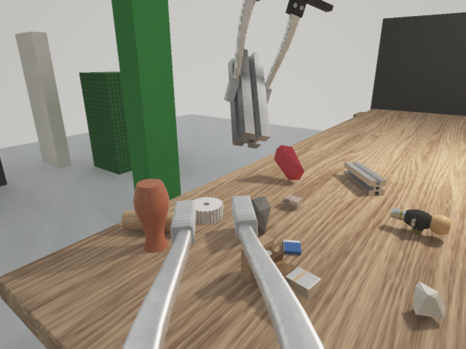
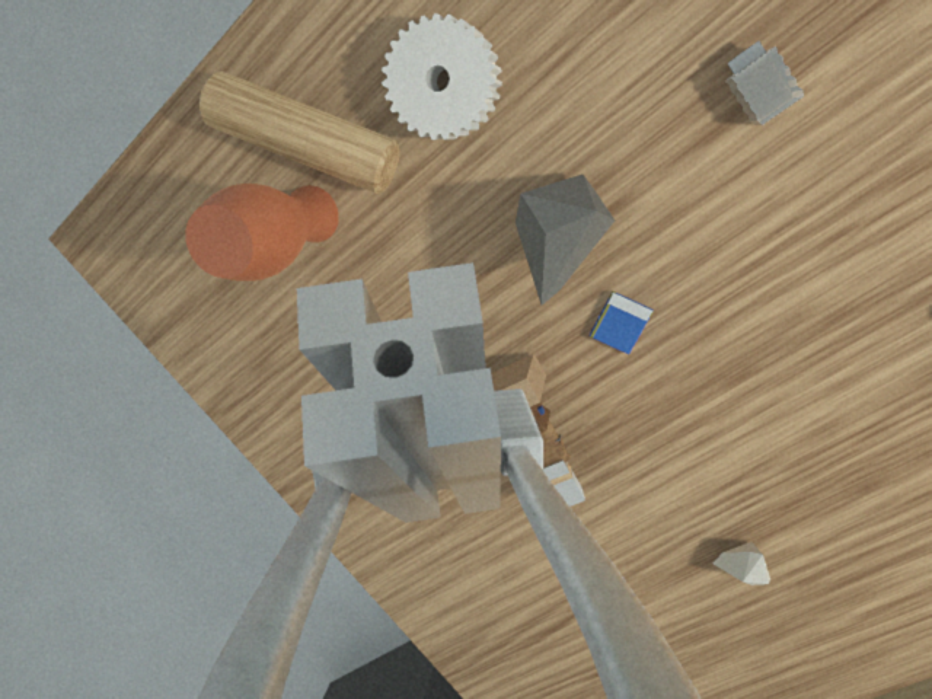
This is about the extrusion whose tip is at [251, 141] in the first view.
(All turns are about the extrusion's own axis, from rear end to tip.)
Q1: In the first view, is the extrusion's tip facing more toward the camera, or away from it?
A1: toward
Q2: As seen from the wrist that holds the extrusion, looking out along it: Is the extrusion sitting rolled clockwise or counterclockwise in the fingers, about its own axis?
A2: counterclockwise
